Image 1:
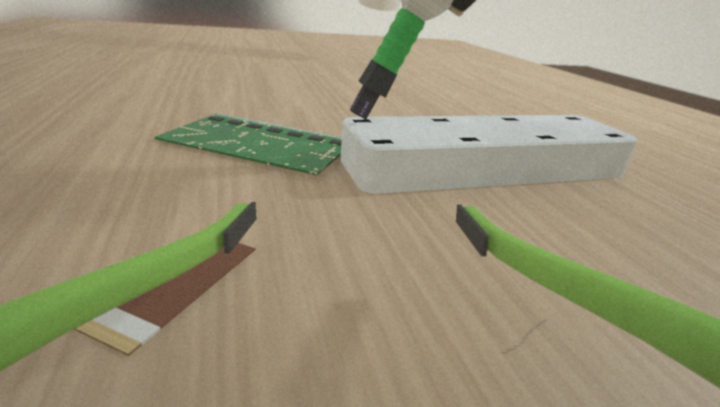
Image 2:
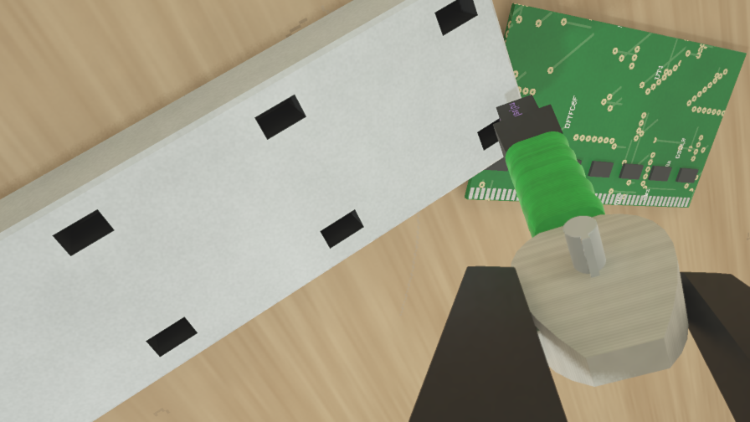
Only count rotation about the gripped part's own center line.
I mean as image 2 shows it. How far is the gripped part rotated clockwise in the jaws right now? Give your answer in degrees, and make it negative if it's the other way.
-23.6
